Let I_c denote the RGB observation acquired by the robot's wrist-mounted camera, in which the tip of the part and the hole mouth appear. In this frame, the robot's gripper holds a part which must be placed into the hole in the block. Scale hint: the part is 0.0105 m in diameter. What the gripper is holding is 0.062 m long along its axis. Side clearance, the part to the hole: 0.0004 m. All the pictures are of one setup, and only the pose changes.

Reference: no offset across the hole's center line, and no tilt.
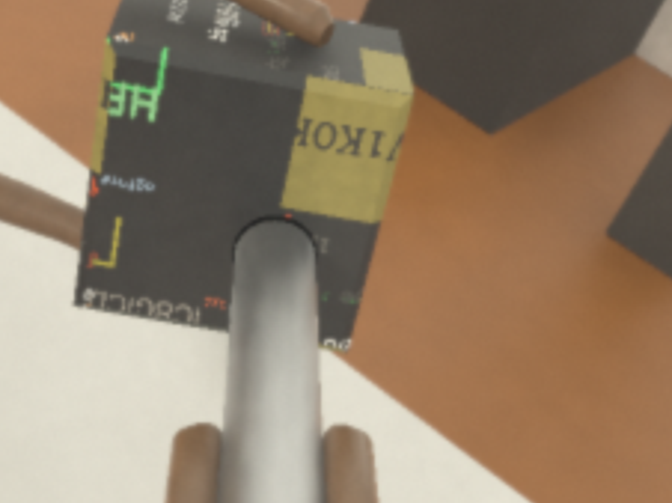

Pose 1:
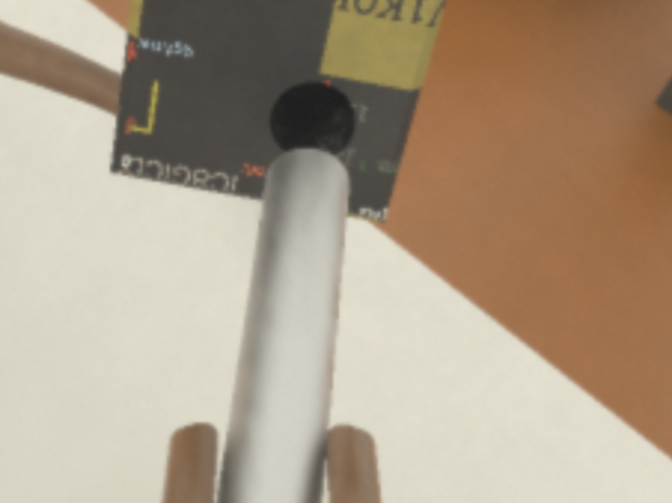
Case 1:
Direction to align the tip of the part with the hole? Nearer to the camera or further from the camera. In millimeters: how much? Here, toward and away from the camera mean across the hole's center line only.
3.0 mm nearer
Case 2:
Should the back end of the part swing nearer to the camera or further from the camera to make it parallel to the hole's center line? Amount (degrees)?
9° nearer
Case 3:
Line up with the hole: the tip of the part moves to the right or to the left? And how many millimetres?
0.4 mm right

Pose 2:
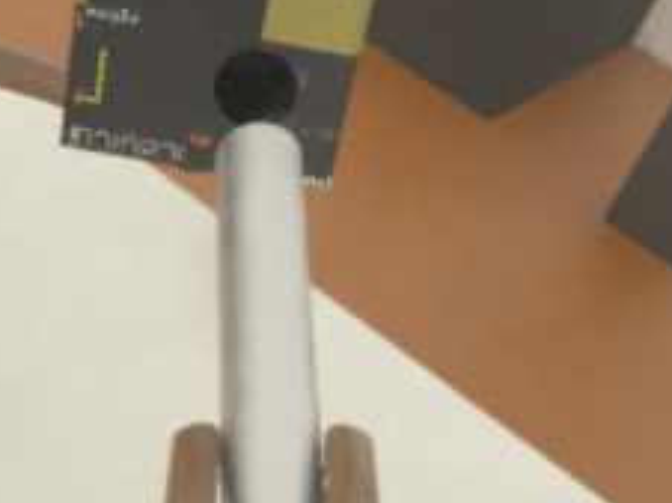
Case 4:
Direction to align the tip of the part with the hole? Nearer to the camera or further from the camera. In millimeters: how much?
2.0 mm nearer
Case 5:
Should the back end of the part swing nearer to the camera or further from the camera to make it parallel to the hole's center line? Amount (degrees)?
20° nearer
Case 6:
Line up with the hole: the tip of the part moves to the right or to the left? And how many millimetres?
0.8 mm left
